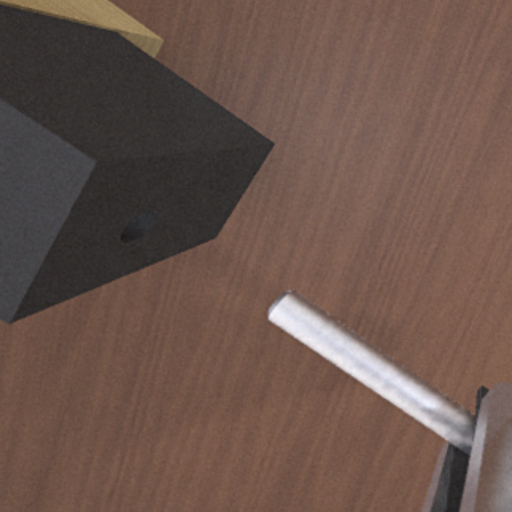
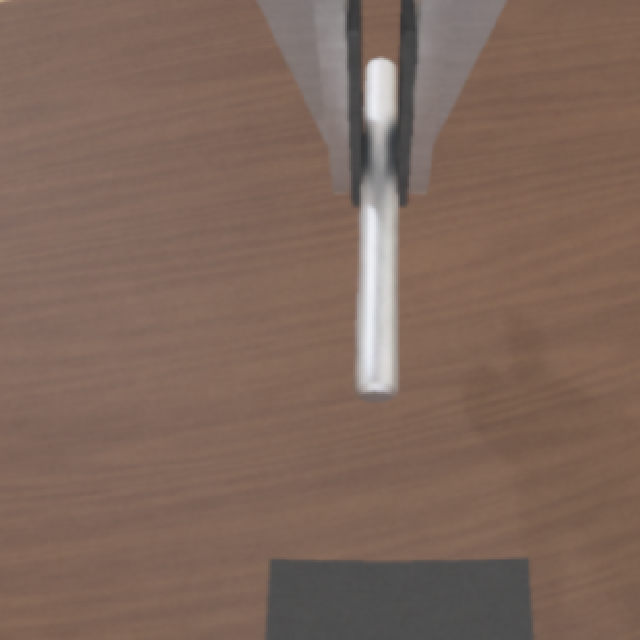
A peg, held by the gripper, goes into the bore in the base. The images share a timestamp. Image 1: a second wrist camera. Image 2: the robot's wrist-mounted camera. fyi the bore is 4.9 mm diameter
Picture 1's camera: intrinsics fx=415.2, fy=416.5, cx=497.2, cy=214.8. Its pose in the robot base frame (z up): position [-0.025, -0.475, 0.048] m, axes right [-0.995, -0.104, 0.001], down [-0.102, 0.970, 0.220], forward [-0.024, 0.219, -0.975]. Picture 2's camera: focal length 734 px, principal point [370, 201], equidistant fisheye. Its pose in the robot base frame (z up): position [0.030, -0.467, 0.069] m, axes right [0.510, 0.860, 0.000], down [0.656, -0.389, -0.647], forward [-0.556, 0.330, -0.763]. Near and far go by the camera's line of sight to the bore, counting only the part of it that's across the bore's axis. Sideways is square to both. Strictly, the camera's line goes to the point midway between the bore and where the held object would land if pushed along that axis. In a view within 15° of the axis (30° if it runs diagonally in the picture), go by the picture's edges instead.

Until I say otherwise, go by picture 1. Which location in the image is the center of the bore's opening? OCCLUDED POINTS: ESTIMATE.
[139, 226]
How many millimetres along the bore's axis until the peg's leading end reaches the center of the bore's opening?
19.8 mm
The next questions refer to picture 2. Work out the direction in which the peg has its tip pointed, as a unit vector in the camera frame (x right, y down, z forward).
[-0.02, 0.78, -0.63]
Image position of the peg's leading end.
[375, 396]
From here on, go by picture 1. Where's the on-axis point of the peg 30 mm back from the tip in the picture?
[462, 428]
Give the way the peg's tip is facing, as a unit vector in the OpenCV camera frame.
[-0.79, -0.60, -0.11]
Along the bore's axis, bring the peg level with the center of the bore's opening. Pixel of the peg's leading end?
[138, 211]
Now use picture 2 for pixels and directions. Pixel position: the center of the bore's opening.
[405, 584]
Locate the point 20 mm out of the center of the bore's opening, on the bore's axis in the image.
[403, 402]
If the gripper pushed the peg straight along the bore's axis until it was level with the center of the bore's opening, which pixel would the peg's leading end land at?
[374, 581]
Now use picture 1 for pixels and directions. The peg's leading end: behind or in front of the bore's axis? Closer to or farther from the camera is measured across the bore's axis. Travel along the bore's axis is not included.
in front
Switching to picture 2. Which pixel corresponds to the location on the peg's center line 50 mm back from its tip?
[380, 77]
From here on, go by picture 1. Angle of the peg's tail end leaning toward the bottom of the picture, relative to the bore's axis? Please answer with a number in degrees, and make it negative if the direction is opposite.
1.3
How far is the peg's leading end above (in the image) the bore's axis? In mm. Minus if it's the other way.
1.4
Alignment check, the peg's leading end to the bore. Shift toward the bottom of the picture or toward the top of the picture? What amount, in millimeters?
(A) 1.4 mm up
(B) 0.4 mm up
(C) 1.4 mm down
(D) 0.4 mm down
C
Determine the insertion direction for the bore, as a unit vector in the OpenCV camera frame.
[-0.80, -0.59, -0.13]
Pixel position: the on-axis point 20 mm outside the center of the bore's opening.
[274, 313]
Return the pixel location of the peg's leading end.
[277, 301]
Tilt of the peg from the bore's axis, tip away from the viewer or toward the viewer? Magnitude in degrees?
away, 0.7 degrees
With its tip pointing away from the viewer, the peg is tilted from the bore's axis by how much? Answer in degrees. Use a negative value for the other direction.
0.7
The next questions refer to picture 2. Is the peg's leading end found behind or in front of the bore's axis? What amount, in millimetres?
in front, 1.9 mm
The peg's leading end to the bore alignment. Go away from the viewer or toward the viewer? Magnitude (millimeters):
away, 1.9 mm
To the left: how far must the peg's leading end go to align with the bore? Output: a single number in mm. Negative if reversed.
-2.9
